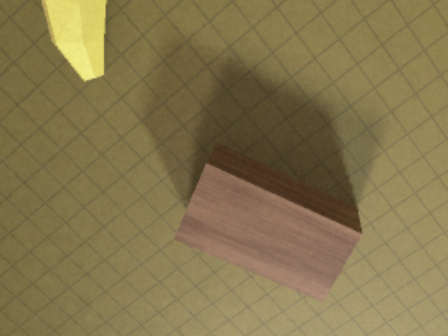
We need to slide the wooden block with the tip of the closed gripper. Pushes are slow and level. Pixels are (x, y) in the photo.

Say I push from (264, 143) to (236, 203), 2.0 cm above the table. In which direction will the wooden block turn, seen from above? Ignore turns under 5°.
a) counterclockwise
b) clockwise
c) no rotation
a
